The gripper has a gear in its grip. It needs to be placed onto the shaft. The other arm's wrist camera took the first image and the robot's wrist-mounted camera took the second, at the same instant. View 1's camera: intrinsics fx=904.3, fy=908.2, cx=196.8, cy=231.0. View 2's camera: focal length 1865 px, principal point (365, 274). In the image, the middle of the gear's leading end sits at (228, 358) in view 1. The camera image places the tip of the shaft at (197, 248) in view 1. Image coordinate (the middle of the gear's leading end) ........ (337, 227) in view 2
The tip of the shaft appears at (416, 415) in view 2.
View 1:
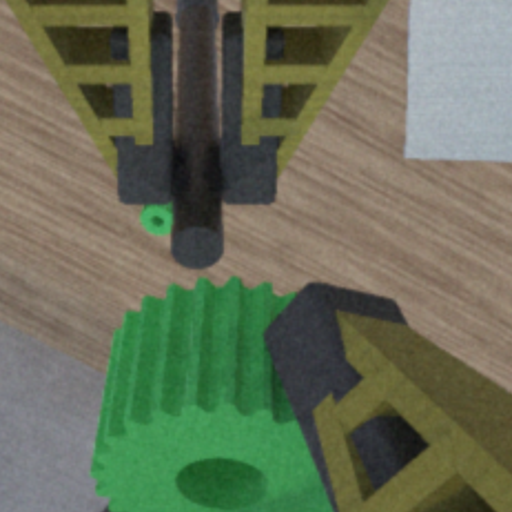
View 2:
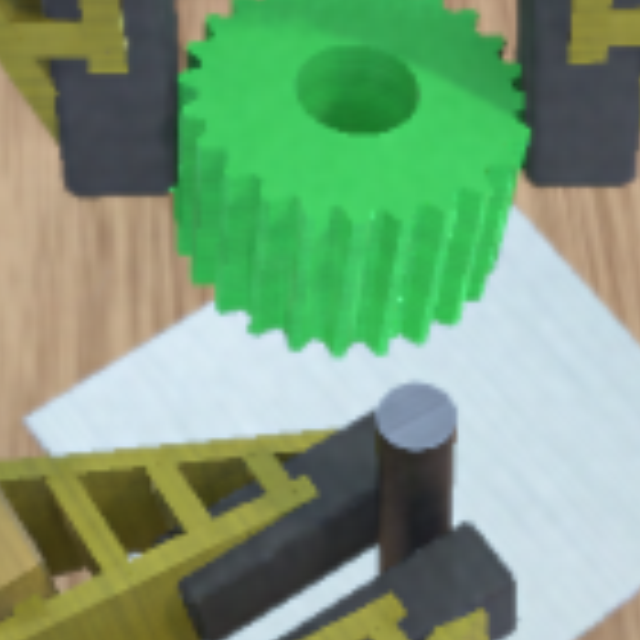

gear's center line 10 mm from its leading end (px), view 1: (223, 461)
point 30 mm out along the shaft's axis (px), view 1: (197, 486)
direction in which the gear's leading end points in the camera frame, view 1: [0.06, -0.68, 0.73]
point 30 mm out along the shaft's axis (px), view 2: (423, 115)
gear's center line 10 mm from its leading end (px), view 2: (353, 113)
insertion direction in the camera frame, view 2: [0.01, 0.63, 0.78]
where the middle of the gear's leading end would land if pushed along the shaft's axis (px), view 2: (342, 417)
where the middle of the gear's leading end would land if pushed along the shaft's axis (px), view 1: (222, 215)
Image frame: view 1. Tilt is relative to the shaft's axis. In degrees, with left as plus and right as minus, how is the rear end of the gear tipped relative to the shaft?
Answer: +4°
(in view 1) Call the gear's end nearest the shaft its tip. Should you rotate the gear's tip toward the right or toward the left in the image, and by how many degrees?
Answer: Toward the left, 4°
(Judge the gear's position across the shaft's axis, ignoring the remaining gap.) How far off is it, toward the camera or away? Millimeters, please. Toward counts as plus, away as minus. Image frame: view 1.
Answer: +4.3 mm
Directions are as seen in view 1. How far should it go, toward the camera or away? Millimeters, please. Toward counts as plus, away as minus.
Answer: -4.3 mm
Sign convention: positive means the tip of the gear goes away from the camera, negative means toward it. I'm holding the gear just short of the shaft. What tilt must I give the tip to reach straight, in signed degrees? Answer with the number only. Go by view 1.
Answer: 5
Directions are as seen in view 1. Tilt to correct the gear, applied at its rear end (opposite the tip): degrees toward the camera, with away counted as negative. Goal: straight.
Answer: 5°
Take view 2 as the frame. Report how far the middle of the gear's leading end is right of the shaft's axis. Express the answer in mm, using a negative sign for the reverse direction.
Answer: -5.1
